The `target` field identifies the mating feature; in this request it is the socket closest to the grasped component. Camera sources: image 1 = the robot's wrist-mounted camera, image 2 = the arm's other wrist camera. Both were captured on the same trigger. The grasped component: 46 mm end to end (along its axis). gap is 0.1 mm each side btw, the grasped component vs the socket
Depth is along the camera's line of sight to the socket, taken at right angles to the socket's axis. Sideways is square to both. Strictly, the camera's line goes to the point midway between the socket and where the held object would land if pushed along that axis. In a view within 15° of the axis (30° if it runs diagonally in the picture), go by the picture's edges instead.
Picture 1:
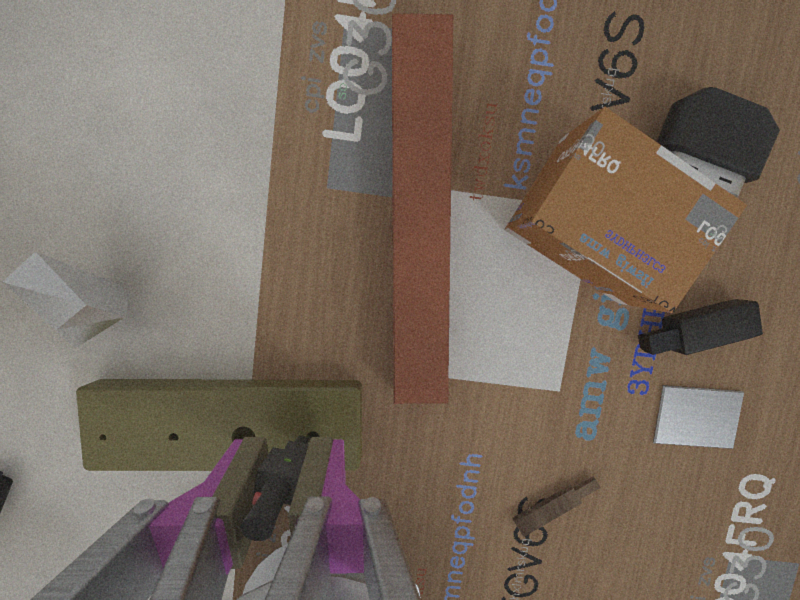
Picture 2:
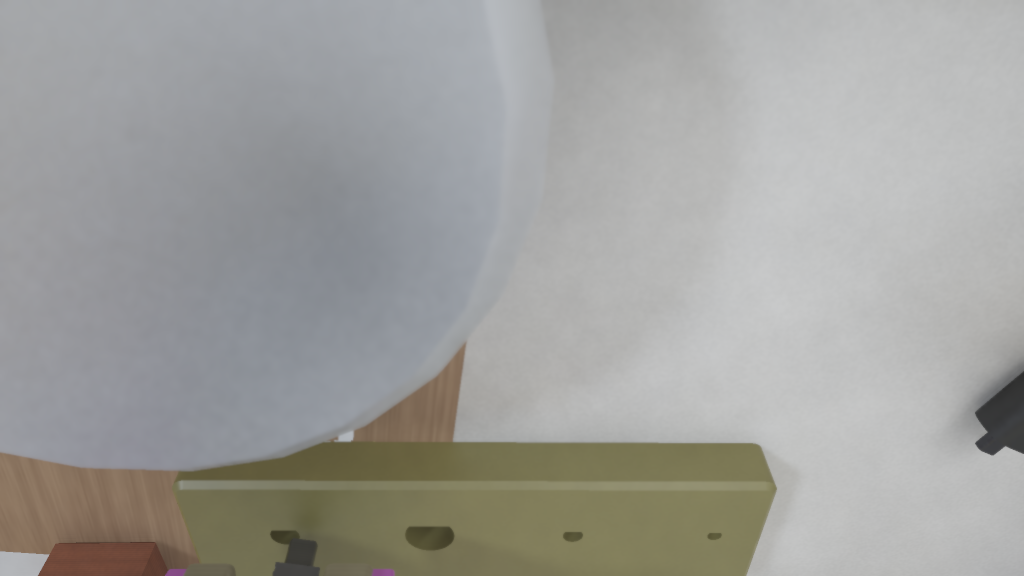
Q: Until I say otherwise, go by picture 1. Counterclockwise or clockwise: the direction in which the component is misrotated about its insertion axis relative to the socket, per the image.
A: clockwise
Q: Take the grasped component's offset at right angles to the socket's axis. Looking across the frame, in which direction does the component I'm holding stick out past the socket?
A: To the left.
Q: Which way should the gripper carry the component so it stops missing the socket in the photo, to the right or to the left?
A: It should carry it to the right.
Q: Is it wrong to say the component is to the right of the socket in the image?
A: Yes
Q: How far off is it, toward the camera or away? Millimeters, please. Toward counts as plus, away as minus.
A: -2 mm
